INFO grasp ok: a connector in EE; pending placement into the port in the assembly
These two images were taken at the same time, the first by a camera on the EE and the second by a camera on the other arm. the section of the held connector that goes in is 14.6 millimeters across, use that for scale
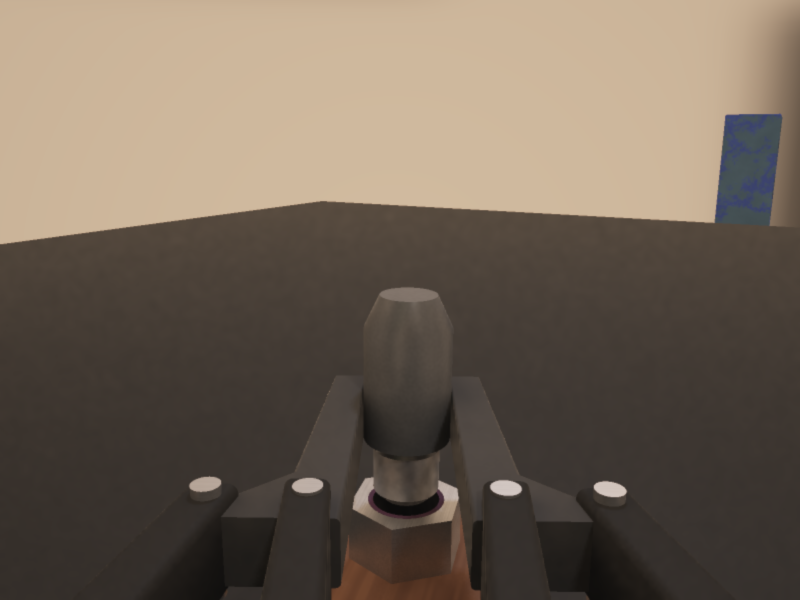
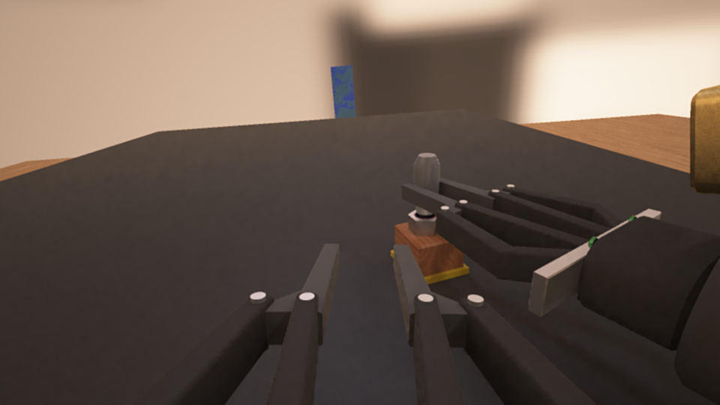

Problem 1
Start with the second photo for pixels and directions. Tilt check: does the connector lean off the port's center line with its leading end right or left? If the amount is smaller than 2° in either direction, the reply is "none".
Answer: none
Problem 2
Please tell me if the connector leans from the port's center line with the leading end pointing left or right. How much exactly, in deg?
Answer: Left, 1.3°
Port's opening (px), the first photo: (406, 498)
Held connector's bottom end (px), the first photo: (405, 493)
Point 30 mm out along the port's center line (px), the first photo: (406, 371)
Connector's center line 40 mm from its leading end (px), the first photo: (408, 322)
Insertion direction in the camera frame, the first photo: [0.00, 0.98, 0.21]
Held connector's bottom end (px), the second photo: (425, 213)
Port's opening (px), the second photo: (425, 214)
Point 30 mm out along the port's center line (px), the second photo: (425, 177)
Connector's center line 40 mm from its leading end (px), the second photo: (426, 163)
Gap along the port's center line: 1.1 mm
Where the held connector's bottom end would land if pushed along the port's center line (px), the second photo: (425, 214)
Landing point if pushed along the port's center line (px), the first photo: (405, 498)
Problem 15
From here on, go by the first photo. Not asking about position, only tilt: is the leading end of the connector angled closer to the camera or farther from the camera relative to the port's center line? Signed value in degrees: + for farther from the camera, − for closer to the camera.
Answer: 1.3
